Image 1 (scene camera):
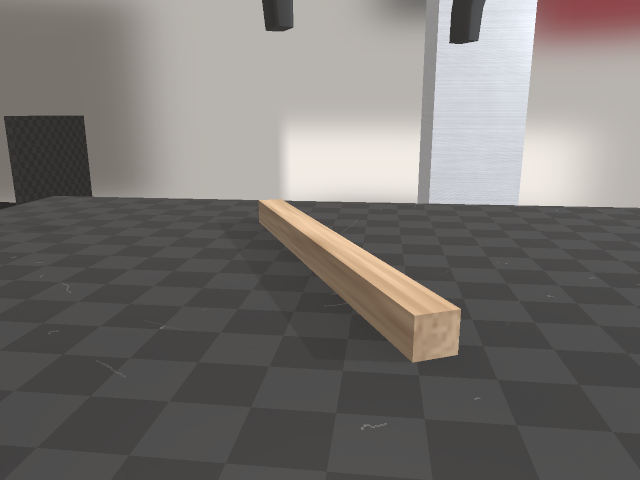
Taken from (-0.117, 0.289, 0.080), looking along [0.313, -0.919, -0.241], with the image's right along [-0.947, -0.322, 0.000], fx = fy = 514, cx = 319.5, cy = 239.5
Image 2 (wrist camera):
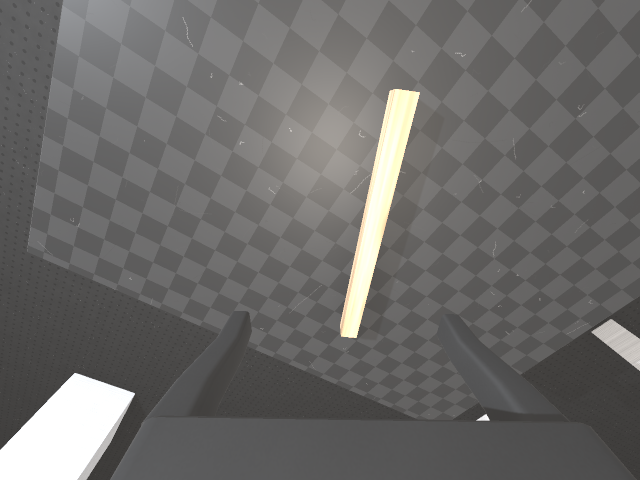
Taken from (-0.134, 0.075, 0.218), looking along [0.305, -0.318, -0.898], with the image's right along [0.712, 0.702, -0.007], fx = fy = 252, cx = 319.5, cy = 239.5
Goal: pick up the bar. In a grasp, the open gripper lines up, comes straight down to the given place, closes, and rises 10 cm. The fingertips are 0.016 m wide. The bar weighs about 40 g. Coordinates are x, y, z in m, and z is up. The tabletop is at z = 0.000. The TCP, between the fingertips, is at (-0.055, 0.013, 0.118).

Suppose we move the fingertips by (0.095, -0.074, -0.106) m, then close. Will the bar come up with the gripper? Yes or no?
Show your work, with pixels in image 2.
Open fingertips: (301, 333) and (391, 335)
Their height above the table: 0.012 m
Way in: clear.
The fingers overlap it by 0.005 m from their tips.
Width at the pads: 0.017 m
Once gripped, the pads press on it head-on.
Weight: about 40 g
Center of mass: (369, 238), 0.116 m horizontally from the middle of where it's gripped
The pads can hold that.
Answer: Yes

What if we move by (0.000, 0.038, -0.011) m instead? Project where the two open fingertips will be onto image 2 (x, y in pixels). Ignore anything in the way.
(300, 269) and (491, 272)

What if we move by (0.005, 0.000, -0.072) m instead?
(279, 259) and (404, 261)
